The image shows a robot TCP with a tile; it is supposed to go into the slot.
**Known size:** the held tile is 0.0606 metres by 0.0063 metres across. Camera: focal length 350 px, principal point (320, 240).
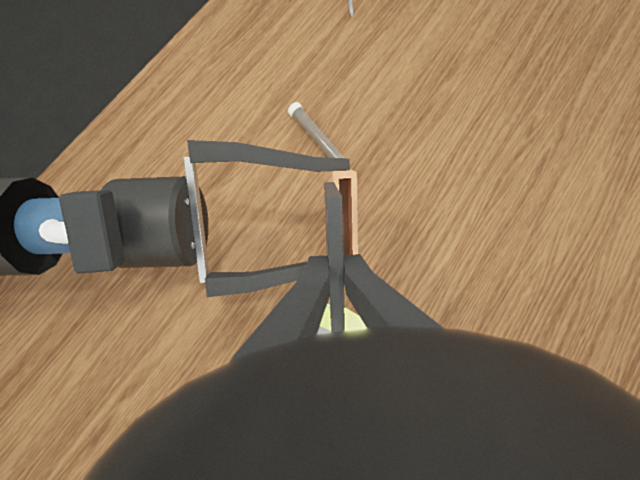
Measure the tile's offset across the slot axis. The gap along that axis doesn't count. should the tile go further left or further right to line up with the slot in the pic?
further right
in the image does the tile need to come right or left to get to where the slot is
right
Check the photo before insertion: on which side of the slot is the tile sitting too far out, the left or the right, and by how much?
The left, 11.3 mm
